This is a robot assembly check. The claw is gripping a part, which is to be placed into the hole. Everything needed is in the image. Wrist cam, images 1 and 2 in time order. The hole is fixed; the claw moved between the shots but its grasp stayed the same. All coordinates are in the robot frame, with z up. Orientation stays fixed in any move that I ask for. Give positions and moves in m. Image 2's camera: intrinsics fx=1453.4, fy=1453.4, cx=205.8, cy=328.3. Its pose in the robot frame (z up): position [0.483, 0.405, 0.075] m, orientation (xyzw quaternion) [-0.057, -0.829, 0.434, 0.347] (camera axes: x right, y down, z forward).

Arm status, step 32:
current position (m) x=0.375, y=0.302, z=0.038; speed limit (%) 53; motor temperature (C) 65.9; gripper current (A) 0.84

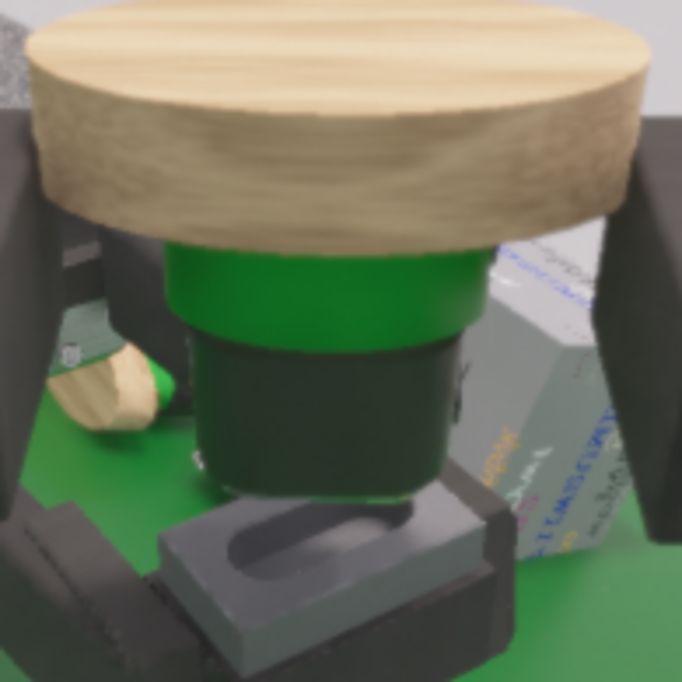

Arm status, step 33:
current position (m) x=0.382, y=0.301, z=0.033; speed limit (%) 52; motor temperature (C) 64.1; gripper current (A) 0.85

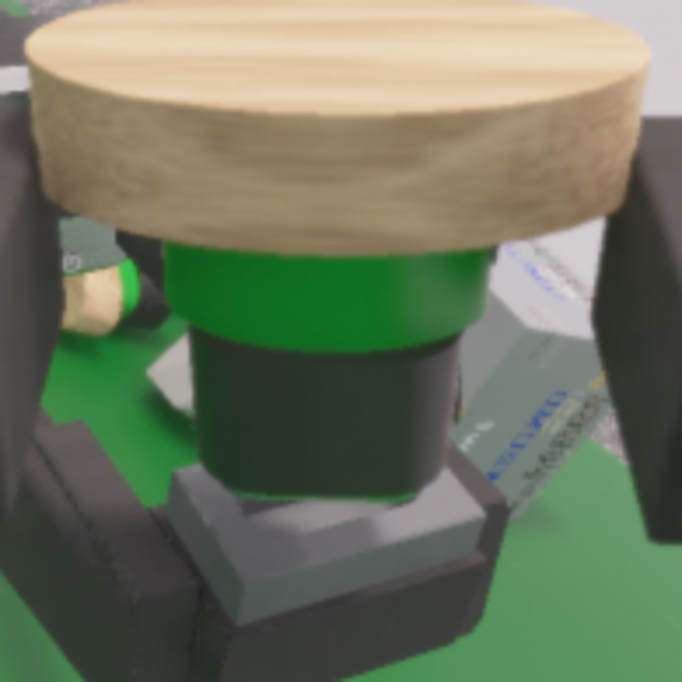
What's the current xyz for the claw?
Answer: x=0.382, y=0.301, z=0.033
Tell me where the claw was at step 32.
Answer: x=0.375, y=0.302, z=0.038
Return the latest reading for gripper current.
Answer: 0.85 A
